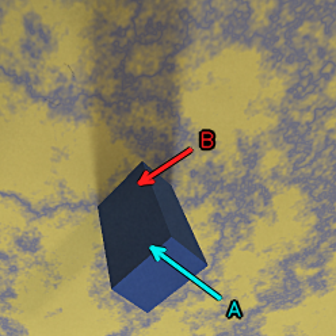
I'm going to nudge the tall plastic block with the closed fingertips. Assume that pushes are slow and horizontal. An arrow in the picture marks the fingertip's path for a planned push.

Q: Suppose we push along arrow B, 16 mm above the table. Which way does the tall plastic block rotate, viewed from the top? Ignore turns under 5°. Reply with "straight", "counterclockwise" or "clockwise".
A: counterclockwise
